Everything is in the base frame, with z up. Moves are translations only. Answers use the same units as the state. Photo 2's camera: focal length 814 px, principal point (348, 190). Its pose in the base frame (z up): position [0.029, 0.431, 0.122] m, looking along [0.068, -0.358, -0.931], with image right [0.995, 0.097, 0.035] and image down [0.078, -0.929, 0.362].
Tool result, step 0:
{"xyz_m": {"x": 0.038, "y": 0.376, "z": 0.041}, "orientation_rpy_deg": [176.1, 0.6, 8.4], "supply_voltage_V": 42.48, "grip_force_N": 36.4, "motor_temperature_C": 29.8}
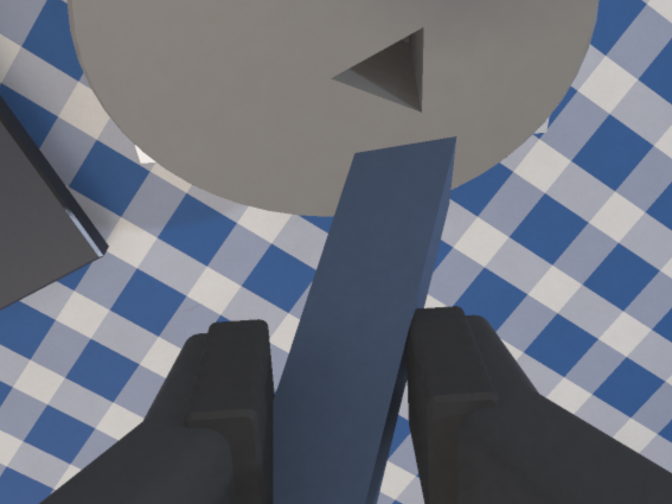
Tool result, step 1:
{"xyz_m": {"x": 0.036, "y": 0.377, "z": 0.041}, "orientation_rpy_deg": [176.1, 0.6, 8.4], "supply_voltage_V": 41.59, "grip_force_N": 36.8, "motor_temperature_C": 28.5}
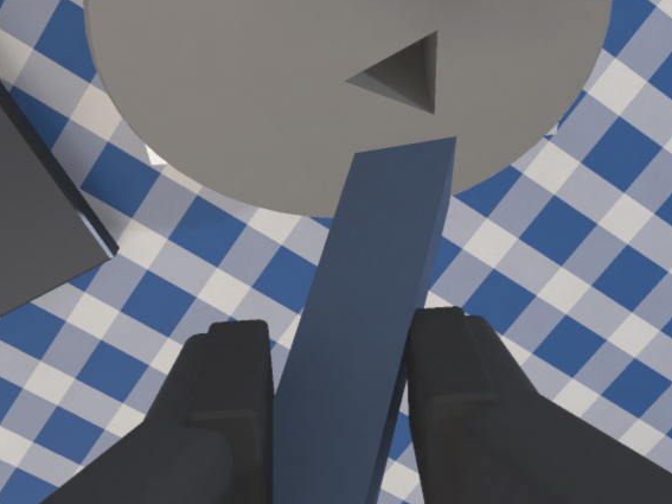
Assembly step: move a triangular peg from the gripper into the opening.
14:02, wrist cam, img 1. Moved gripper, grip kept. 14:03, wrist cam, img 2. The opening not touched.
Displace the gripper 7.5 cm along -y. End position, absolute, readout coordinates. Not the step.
{"x": 0.036, "y": 0.302, "z": 0.041}
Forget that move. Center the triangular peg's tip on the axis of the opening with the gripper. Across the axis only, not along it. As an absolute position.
{"x": 0.037, "y": 0.376, "z": 0.041}
